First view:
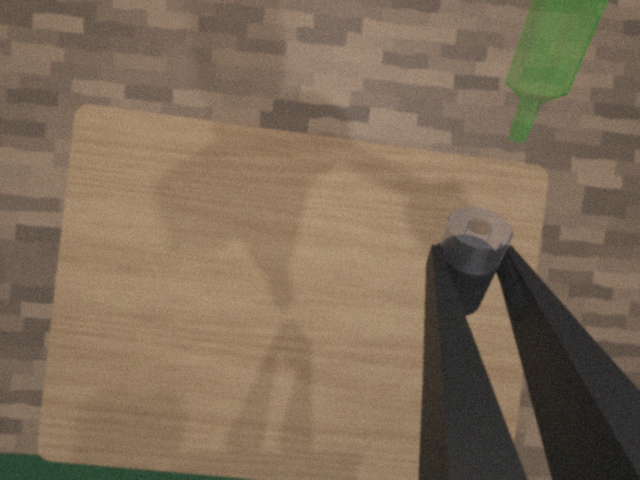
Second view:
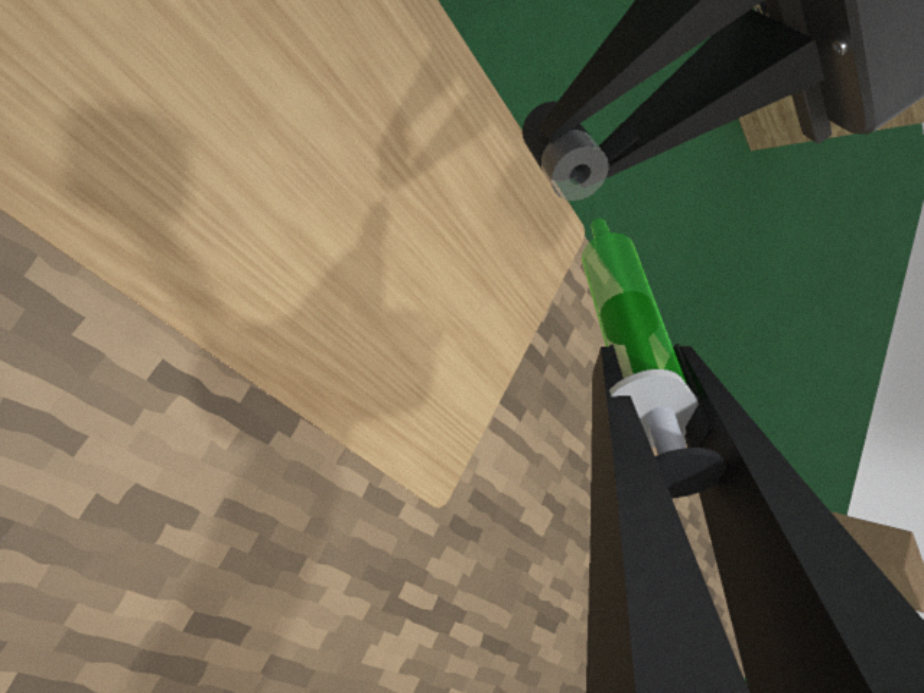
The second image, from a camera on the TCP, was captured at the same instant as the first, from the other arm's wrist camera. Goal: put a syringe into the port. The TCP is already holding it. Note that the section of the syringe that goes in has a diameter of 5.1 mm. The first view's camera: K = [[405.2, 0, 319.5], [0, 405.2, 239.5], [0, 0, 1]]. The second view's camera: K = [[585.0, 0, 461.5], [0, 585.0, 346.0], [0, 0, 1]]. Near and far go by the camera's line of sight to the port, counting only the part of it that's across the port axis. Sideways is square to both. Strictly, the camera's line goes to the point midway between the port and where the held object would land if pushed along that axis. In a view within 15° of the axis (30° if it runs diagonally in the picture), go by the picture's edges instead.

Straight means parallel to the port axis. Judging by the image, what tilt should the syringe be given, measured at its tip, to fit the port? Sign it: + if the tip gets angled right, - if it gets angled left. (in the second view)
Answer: -9°
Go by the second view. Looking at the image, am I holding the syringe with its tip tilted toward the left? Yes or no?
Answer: No
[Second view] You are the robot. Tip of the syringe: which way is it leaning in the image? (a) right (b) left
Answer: a
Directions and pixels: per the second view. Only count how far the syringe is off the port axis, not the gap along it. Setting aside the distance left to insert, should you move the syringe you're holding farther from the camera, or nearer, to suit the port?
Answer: Farther
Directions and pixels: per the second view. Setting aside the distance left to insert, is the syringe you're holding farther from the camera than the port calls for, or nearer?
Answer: Nearer
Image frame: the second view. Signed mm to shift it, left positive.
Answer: -3.8 mm
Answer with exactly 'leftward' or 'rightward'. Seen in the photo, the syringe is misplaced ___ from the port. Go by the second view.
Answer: leftward
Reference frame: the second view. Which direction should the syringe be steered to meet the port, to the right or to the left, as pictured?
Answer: It should be steered to the right.
